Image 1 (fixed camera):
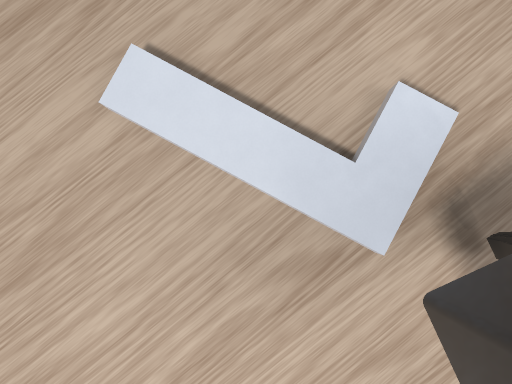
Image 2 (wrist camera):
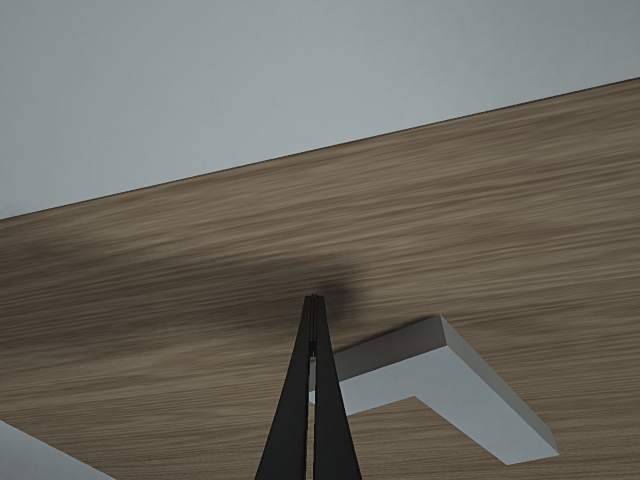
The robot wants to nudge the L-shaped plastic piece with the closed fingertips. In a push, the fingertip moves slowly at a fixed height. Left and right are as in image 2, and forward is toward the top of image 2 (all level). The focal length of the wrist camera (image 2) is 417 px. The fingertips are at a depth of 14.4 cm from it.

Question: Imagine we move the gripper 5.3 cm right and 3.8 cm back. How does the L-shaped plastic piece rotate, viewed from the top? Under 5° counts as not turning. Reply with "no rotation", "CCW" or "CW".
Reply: CW
